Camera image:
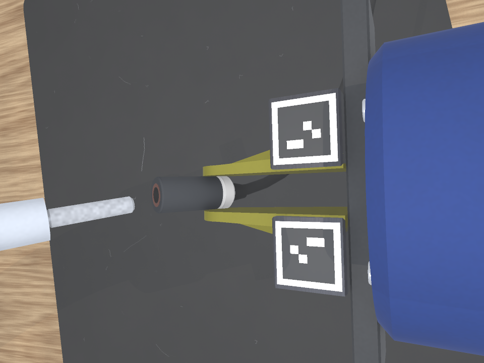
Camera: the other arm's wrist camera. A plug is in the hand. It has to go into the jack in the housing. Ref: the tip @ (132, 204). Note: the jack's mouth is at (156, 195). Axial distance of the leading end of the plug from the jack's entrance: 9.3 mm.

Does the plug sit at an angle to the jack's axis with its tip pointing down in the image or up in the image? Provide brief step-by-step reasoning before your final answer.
Tip at (132, 204)
20 mm back along its center line: (35, 221)
If it were straight, that would be at (34, 209)
The difference has a component of 11.2 px down in the image
At about 4.87 px/mm, that's 11.2 / 4.87 = 2.3 mm
Its back end leans asin(2.3 / 20) = 7° that way, so its tip points up in the image
Answer: up
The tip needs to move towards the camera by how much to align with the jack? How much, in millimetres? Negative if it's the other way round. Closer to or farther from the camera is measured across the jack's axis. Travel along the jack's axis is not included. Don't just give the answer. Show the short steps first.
Tip at (132, 204), jack at (156, 195)
Gap along the axis ≈ 9.3 mm
Pushed straight in, it lands at (169, 202)
Its miss has a component of 13.1 px closer to the camera
Scale that way ≈ 1.28 px/mm
Offset = 13.1 / 1.28 = 10.2 mm
Answer: -10.2
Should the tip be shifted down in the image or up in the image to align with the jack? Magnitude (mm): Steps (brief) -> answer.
Tip at (132, 204), jack at (156, 195)
Gap along the axis ≈ 9.3 mm
Pushed straight in, it lands at (169, 202)
Its miss has a component of 7.5 px down in the image
Scale that way ≈ 3.69 px/mm
Offset = 7.5 / 3.69 = 2.0 mm
Answer: up, 2.0 mm
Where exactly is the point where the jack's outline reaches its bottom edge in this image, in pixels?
(156, 203)
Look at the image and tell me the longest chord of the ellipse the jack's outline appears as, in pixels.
16 px
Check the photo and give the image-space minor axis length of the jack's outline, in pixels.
5 px
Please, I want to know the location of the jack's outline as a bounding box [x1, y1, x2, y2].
[153, 187, 158, 203]
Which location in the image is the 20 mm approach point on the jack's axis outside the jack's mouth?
(77, 198)
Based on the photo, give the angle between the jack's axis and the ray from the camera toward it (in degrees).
71 degrees
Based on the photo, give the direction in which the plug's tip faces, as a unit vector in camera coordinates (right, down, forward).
[0.80, -0.13, 0.59]
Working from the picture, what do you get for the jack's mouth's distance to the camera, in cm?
9.4 cm
